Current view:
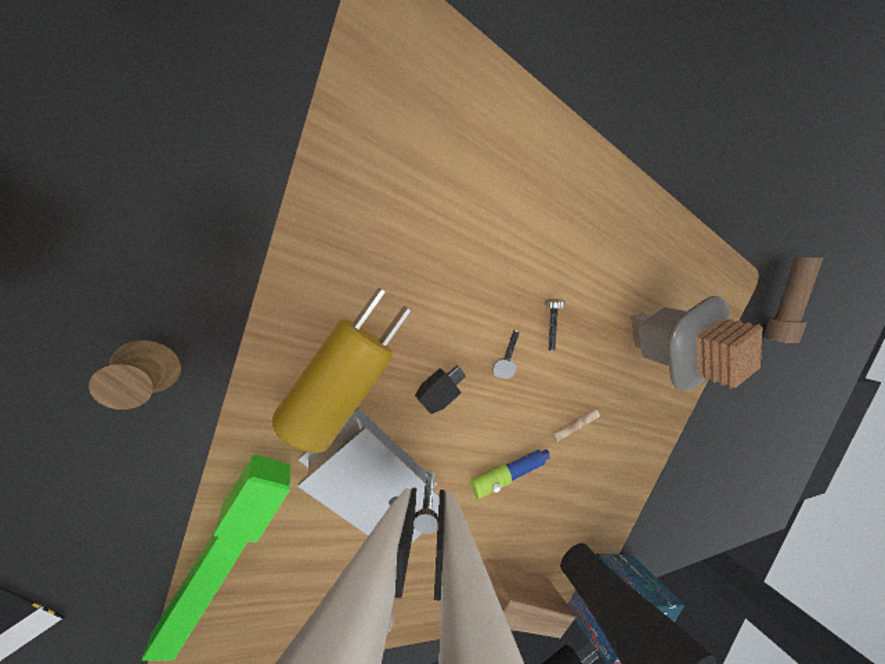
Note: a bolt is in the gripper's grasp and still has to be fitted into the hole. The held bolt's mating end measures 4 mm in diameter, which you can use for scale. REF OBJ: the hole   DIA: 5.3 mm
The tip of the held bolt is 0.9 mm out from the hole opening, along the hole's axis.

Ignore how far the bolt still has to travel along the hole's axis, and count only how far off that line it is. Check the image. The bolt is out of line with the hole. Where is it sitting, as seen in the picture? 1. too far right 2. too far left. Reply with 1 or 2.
1
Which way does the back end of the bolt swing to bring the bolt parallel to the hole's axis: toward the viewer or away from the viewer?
Away
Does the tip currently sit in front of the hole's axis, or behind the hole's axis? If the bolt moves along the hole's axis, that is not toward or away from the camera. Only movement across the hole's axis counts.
In front
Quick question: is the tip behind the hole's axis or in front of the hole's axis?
In front
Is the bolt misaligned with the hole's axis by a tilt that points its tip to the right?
Yes
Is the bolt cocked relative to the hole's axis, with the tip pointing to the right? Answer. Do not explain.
Yes
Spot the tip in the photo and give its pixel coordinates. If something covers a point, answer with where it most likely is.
(430, 474)
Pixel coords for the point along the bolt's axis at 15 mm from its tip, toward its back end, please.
(428, 499)
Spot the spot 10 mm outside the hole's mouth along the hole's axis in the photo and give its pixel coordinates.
(400, 518)
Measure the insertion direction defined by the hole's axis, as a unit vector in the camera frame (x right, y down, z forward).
[-0.38, -0.27, 0.88]
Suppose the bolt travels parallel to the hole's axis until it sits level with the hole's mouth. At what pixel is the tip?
(429, 473)
